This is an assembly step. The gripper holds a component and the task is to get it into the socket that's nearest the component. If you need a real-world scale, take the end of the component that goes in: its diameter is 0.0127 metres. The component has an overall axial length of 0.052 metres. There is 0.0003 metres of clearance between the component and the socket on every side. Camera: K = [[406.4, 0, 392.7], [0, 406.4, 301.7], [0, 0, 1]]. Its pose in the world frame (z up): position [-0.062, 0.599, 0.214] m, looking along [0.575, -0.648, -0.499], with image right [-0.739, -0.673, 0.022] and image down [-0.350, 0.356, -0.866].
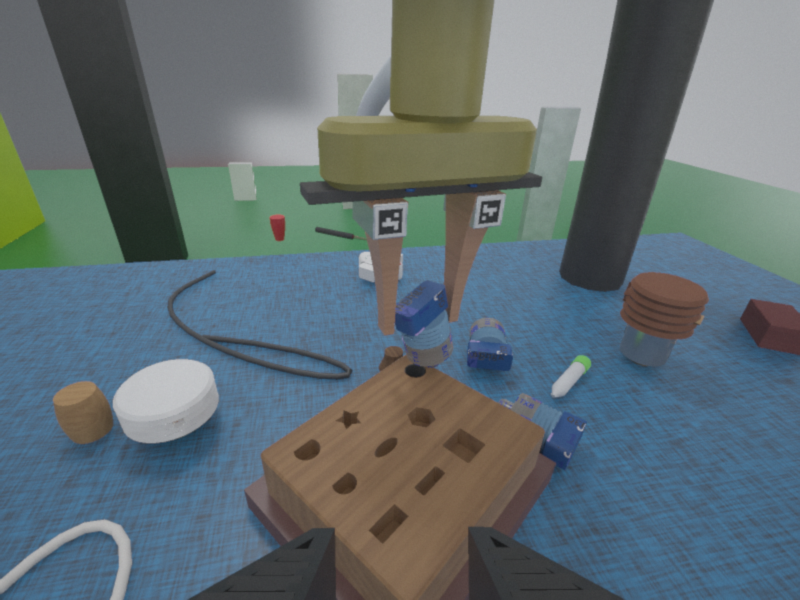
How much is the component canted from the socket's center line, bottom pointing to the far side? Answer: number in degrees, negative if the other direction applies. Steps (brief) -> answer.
If it were straight, the component would be seen about 52° from end-on
It's seen about 47° from end-on
Its upper end leans 52 - 47 = 5° to the near side, so its bottom points to the far side
So: +5
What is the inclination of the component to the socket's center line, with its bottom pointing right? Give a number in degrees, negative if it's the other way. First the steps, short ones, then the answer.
Bottom at (432, 362)
50 mm back along its center line: (419, 300)
If it were straight, that would be at (438, 295)
The difference has a component of 18.5 px left
At about 1.7 px/mm, that's 18.5 / 1.7 = 10.9 mm
Its upper end leans asin(10.9 / 50) = 13° that way, so its bottom points right
So: +13
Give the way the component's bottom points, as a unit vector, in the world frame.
[-0.12, -0.21, -0.97]
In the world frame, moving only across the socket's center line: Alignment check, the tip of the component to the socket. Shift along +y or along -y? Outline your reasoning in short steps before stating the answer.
Move right ≈ -10.7 mm, along [-0.81, -0.59, 0.00]
Move to the far side ≈ -5.7 mm, along [0.59, -0.81, 0.00]
y: -10.7 × -0.59 + -5.7 × -0.81 = 10.9 mm
So: +y
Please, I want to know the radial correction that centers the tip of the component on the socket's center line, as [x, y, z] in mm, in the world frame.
[5.3, 10.9, 0.0]
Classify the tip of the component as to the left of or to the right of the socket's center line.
Right
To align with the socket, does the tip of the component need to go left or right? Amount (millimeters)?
Left, 10.7 mm
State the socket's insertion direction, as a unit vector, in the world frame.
[0.00, 0.00, -1.00]
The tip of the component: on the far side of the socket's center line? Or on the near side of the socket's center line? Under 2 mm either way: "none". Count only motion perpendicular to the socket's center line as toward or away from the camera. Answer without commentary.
Far side
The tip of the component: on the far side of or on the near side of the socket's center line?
Far side
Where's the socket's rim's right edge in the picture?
(425, 371)
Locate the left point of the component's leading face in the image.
(424, 363)
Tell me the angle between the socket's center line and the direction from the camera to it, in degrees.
51°
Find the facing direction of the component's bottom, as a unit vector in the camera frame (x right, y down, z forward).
[0.21, 0.81, 0.55]
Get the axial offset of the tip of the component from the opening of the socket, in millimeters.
3.4 mm
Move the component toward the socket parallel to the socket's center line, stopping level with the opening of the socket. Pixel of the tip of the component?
(431, 366)
